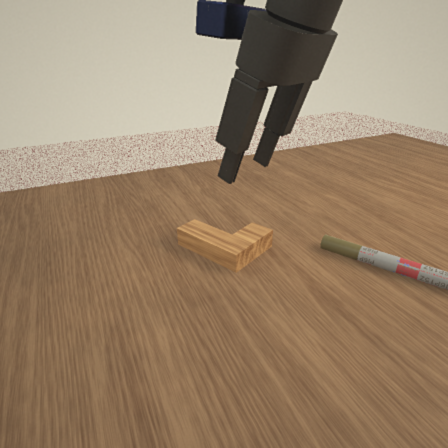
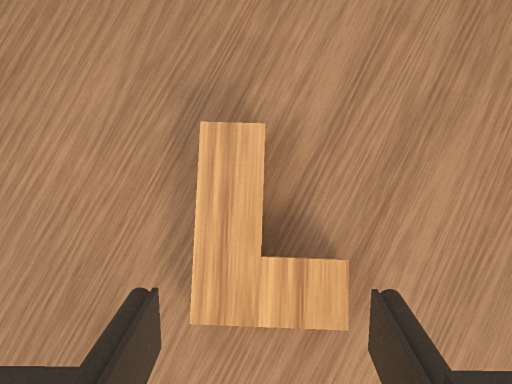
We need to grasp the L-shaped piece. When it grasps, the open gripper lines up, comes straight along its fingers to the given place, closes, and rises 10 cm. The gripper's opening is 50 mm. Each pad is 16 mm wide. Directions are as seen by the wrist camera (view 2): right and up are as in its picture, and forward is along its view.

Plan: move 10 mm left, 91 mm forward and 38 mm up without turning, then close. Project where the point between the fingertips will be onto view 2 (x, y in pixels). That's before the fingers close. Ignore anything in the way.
(237, 176)

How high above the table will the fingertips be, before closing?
10 mm

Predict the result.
It's held firmly, and lifts cleanly.
